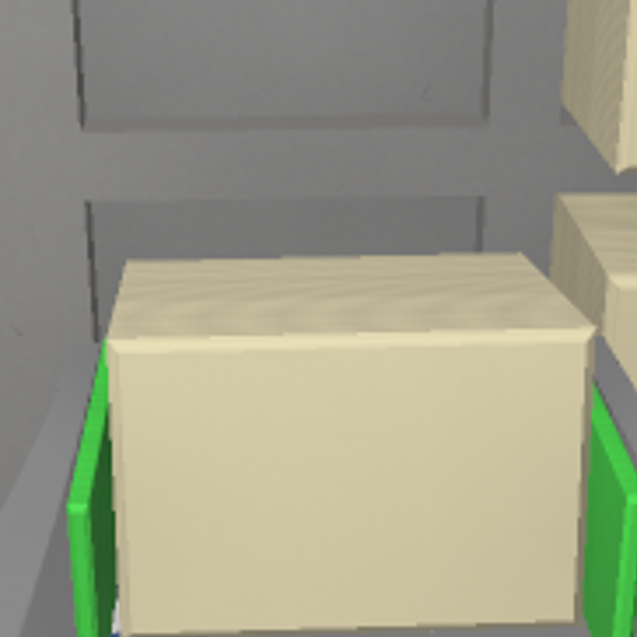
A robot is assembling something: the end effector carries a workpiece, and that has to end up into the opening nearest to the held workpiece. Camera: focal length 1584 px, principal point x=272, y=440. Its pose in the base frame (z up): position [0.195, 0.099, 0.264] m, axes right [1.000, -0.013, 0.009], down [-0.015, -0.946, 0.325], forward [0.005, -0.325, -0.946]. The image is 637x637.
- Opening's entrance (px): x=286, y=327
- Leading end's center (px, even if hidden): x=324, y=381
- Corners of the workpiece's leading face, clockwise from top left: x=136, y=269, x=510, y=260, x=503, y=488, x=146, y=498
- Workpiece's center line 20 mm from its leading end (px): x=340, y=440
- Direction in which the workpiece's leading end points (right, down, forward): [-0.04, -0.30, 0.95]
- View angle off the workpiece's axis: 16.0°
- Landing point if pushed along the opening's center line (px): x=321, y=344
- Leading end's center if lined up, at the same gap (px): x=288, y=363

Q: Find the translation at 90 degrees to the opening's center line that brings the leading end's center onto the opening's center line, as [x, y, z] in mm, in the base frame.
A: [-3.8, 2.1, 0.2]

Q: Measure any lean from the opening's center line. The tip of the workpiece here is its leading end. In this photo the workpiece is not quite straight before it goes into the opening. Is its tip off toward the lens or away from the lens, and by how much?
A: Away from the lens, 7.4°

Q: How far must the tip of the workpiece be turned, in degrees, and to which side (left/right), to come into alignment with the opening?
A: 2.2 degrees, right

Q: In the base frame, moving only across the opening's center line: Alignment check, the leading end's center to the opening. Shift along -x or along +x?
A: -x

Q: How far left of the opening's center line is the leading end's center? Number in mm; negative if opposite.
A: -3.6

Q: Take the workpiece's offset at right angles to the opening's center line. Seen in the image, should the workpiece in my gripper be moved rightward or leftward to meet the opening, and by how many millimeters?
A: Leftward, 3.6 mm

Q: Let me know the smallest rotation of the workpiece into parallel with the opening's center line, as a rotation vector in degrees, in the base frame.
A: [8, -2, 0]

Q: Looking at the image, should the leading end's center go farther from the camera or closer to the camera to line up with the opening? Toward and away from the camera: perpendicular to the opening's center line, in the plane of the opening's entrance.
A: Closer

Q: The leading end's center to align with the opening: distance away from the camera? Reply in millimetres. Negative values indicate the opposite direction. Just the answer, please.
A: -2.3

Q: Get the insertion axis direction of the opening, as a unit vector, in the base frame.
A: [0.00, 0.11, -0.99]
